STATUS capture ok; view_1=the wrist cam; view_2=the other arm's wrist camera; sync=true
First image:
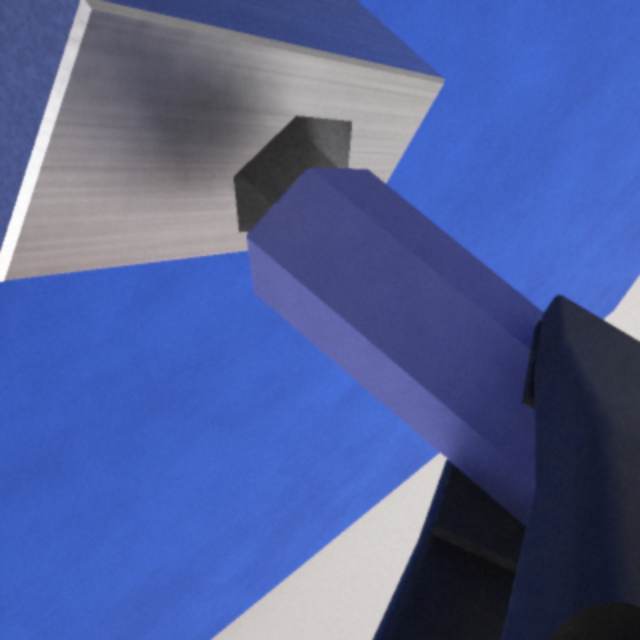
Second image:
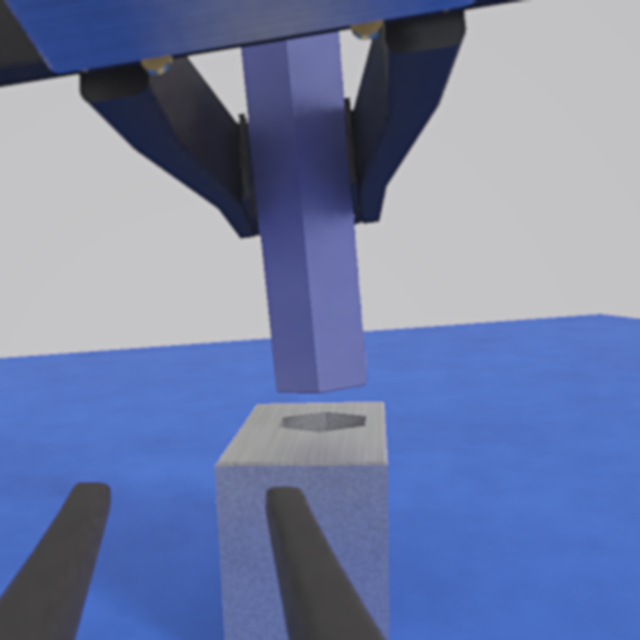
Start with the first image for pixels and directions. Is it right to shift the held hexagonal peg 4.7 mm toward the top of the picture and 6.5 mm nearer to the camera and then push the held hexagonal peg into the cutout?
Not yet. That move goes the wrong way. Tilt the held hexagonal peg's back end 3.1° toward the bottom of the picture, pivoting on its tip. Move the held hexagonal peg 4.7 mm toward the top of the picture and 6.5 mm further from the camera. Then guide it straight in.
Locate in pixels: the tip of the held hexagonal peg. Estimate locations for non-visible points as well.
[308, 227]
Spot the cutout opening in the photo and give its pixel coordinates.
[296, 176]
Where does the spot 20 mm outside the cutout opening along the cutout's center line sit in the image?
[381, 256]
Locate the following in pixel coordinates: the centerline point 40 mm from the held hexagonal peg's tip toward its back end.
[503, 390]
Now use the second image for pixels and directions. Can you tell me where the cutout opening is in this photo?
[322, 421]
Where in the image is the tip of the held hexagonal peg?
[322, 385]
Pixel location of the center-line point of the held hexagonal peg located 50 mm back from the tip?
[304, 183]
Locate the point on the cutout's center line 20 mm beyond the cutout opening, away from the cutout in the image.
[320, 347]
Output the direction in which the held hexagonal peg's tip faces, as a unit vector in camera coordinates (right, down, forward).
[0.12, 0.97, 0.22]
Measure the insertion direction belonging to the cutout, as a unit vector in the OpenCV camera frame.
[0.05, 0.97, 0.23]
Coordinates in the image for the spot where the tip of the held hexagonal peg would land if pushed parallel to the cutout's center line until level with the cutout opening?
[323, 427]
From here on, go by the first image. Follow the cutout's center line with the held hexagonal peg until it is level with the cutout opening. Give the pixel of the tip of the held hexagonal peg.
[257, 180]
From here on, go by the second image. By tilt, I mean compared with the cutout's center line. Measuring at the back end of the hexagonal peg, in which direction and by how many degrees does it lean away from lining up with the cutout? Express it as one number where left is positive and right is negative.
+3.6°
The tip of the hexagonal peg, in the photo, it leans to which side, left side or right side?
right
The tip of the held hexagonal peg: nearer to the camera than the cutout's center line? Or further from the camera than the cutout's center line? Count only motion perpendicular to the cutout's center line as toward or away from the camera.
nearer
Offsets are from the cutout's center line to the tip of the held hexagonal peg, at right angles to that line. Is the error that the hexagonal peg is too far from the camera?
No
